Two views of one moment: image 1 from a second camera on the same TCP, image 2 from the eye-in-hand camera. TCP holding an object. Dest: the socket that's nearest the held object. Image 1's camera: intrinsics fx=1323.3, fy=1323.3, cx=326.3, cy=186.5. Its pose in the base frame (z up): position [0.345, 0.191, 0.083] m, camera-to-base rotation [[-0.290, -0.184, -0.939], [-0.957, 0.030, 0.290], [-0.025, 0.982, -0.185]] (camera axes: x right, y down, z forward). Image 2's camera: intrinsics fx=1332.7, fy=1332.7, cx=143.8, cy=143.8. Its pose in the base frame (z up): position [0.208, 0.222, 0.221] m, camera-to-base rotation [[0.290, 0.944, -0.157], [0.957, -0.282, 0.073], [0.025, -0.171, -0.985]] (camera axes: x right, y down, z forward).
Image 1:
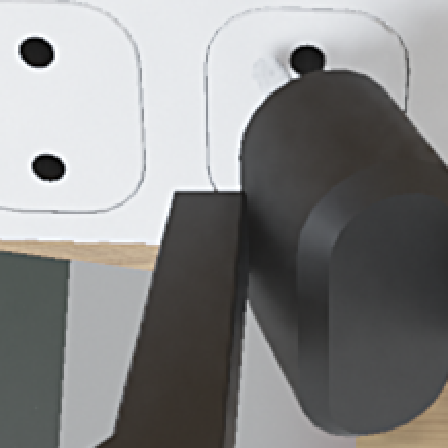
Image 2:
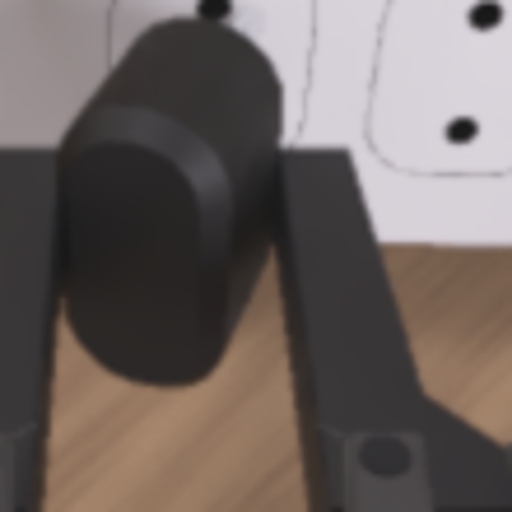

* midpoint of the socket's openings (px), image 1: [305, 119]
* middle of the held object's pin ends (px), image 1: [267, 127]
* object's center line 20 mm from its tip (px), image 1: [317, 205]
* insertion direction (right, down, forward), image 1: [0.00, -0.57, 0.82]
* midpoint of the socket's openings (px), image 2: [209, 66]
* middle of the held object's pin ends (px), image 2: [249, 77]
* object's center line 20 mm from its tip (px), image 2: [202, 155]
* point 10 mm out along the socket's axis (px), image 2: [212, 105]
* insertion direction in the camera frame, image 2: [0.00, -0.57, 0.82]
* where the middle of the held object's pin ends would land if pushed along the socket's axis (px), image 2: [248, 68]
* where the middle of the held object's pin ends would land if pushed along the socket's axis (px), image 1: [267, 118]
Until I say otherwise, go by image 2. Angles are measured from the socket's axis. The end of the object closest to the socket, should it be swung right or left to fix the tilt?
It should be swung left.
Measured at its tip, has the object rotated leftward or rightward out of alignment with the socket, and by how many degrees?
Rightward, 21°
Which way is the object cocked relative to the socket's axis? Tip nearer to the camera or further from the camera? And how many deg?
3° further
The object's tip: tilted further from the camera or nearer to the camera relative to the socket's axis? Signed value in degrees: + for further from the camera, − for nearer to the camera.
3
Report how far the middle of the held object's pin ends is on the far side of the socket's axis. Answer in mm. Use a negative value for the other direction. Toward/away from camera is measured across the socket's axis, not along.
0.9
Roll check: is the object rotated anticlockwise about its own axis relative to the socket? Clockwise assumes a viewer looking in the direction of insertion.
yes
